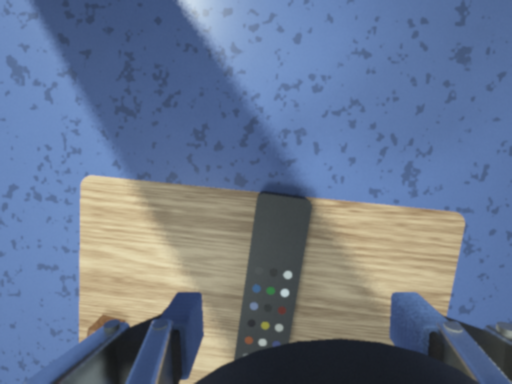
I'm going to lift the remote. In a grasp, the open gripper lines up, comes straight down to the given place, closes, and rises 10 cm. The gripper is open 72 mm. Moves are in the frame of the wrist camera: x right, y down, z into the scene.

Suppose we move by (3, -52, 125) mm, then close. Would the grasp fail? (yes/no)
yes

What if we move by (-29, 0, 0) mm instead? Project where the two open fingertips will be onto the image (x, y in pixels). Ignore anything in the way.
(128, 314) and (312, 315)

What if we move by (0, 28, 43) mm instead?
(218, 329) and (350, 330)
